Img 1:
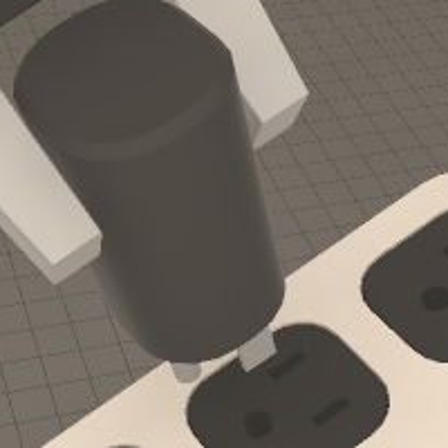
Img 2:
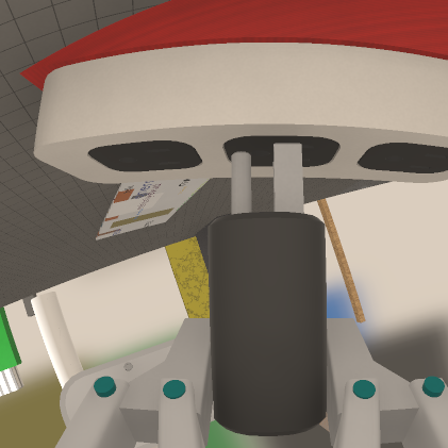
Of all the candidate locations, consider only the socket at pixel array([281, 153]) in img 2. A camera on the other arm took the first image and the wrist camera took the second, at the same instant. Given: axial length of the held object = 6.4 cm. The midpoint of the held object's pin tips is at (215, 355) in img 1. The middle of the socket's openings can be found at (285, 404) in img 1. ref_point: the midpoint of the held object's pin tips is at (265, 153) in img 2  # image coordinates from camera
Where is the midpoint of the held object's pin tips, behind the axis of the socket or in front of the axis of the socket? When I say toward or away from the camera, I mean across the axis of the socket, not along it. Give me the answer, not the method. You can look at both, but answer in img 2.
in front
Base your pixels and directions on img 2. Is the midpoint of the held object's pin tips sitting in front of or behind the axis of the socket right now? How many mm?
13.9 mm in front
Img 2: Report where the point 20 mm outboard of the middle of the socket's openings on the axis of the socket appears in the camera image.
(281, 222)
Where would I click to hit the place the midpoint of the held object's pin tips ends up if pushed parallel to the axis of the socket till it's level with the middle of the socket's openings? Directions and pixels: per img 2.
(265, 136)
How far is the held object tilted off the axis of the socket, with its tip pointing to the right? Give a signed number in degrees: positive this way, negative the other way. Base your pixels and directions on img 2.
-1
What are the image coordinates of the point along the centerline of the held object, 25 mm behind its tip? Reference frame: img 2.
(267, 254)
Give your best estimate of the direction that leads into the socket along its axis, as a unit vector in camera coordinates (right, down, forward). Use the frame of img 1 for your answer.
[0.24, 0.49, 0.83]
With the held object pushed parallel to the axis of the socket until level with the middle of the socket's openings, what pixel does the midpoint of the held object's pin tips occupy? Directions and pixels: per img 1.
(220, 369)
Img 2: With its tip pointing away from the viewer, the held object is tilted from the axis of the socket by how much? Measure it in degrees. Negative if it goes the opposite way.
2
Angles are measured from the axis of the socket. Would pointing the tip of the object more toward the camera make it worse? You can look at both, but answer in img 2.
No
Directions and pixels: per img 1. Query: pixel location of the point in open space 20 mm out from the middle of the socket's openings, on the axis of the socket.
(266, 338)
